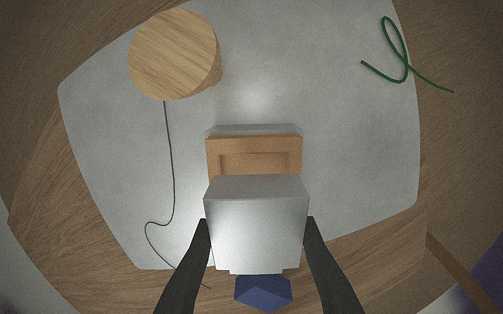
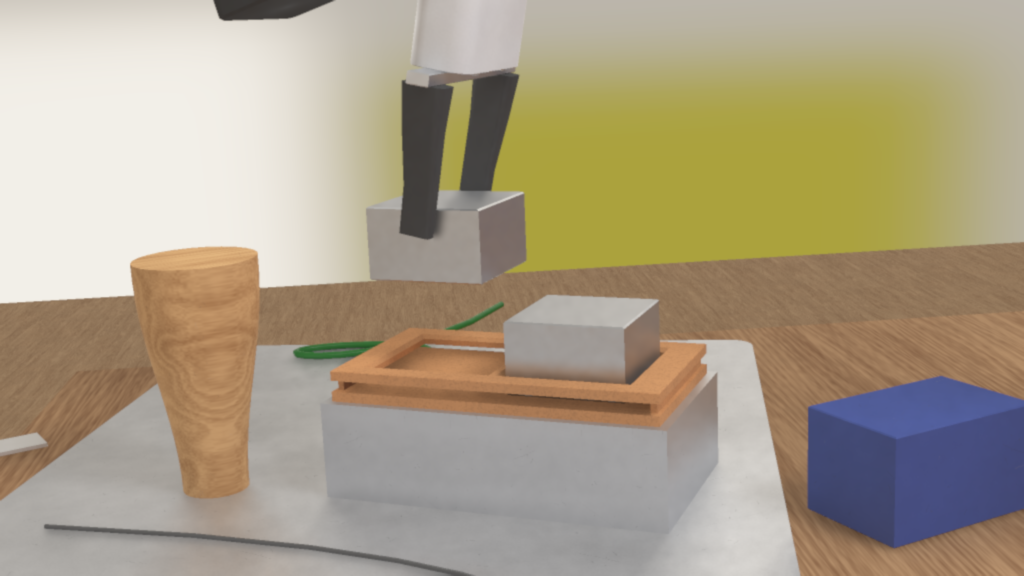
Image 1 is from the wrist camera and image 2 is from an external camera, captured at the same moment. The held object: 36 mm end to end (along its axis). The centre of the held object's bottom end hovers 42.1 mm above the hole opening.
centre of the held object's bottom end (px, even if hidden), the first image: (256, 209)
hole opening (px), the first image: (254, 186)
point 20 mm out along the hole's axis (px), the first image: (254, 195)
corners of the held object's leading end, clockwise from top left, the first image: (215, 175), (295, 173), (290, 236), (222, 237)
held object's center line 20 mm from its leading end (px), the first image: (256, 225)
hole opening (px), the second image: (453, 353)
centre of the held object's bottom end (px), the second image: (450, 270)
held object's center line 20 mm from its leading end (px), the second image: (448, 231)
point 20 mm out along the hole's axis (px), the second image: (451, 314)
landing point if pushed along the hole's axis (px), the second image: (454, 352)
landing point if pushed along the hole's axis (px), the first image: (255, 186)
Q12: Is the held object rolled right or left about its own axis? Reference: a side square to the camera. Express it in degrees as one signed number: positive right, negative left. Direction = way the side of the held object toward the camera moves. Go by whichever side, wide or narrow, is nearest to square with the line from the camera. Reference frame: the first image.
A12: 0
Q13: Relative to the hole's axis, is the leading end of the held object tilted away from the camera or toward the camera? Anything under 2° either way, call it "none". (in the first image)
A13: none
